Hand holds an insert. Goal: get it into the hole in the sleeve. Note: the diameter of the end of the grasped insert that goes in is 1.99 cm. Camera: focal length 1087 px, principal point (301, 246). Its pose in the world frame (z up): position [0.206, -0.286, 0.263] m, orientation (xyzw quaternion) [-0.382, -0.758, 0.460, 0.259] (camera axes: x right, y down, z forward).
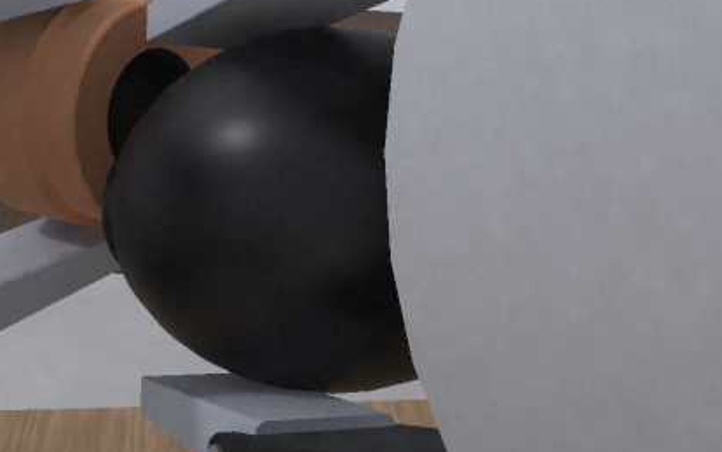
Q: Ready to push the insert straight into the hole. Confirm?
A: Not yet. Swing the insert's rear end 10° down in the image and 5° towards the camera, pivoting on its leading end. Shift the insert 13.8 mm up in the image and 2.8 mm away from the camera. Then push it straight in.
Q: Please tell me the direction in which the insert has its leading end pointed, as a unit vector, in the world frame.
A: [0.15, -0.96, -0.23]
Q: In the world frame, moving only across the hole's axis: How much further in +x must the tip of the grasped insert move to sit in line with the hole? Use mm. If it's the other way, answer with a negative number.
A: -8.2
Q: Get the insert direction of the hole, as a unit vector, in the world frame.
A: [0.00, -0.99, -0.11]
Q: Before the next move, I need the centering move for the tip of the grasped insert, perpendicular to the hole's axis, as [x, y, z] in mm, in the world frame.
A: [-8.2, -1.3, 11.4]
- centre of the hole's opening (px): (155, 117)
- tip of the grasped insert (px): (142, 210)
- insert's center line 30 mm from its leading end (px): (328, 210)
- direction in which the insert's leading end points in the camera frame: [-0.88, -0.02, 0.47]
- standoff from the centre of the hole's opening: 3.2 mm
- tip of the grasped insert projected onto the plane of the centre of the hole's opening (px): (126, 206)
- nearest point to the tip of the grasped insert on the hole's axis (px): (172, 119)
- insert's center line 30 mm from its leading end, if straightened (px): (313, 248)
